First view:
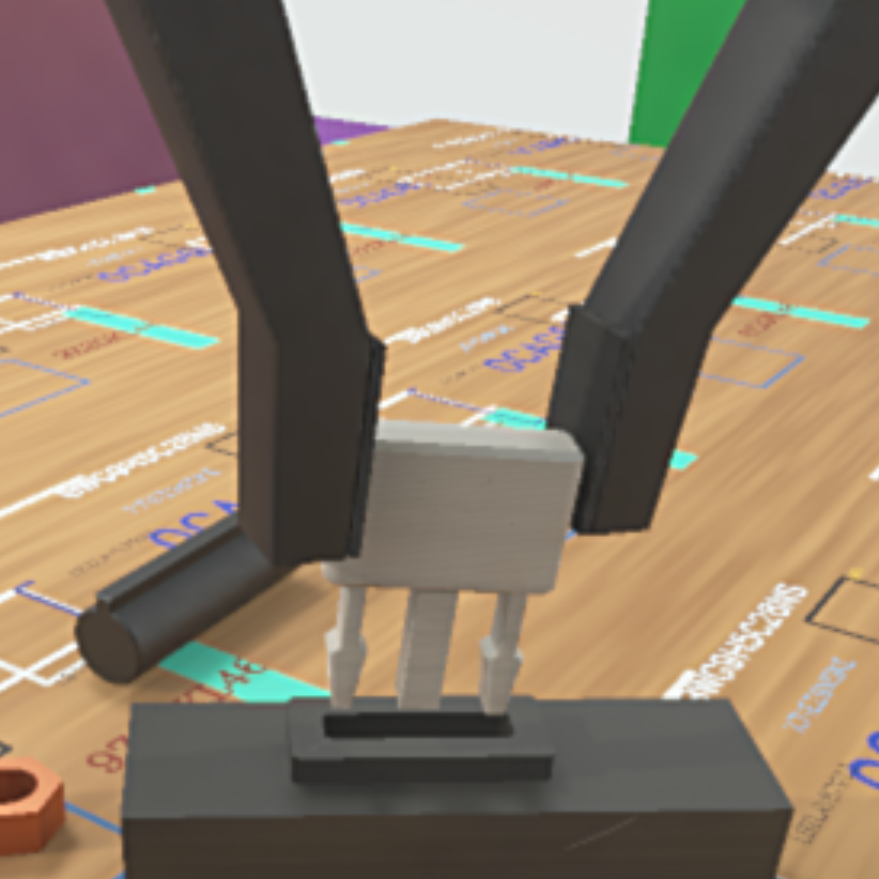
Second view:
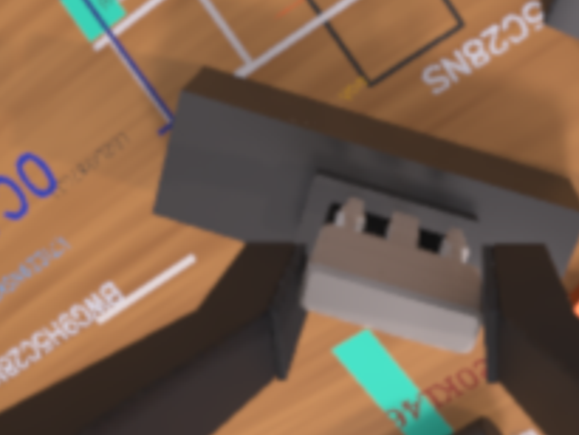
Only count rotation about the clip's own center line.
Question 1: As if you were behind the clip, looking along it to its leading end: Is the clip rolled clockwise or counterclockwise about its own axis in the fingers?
Clockwise

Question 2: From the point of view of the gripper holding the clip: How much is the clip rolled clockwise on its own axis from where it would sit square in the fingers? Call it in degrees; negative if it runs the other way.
18

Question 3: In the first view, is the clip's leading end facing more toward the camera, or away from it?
Away

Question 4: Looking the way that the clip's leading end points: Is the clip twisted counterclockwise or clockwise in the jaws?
Clockwise

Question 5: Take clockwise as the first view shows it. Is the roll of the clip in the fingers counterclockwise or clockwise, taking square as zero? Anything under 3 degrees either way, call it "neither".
Clockwise
